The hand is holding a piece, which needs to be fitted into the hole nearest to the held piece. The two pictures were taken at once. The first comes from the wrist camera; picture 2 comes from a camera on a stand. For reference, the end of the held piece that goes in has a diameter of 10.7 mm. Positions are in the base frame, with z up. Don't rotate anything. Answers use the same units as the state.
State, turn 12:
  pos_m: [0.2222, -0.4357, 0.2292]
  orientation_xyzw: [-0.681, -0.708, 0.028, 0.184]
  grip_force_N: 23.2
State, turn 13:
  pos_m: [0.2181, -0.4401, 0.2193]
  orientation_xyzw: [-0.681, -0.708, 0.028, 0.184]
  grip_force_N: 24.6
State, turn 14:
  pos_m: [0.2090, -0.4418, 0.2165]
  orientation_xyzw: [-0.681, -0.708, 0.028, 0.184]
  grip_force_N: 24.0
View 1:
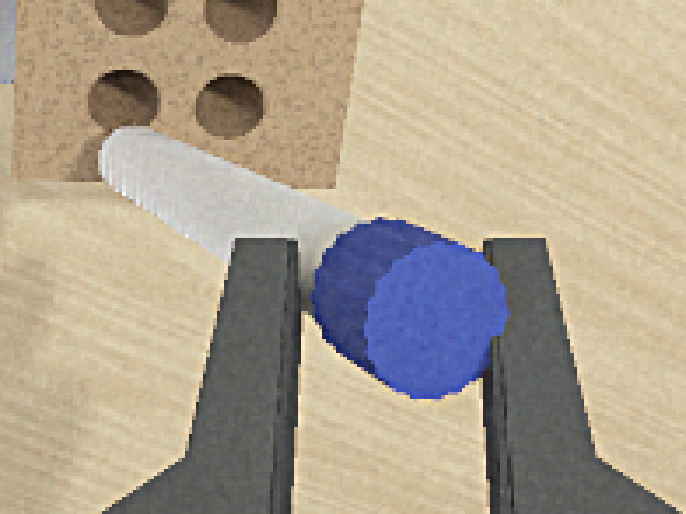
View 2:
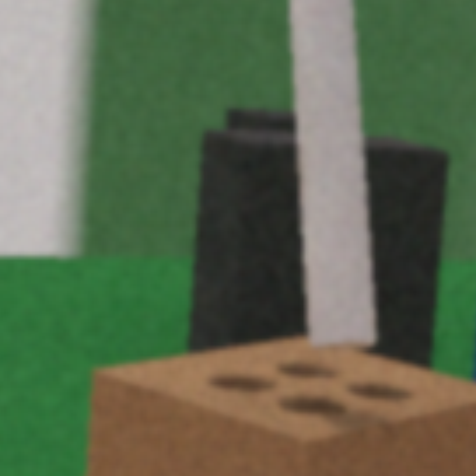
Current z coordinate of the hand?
0.2165 m
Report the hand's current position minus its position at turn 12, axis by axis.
[-0.0132, -0.0061, -0.0127]
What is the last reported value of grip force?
24.0 N
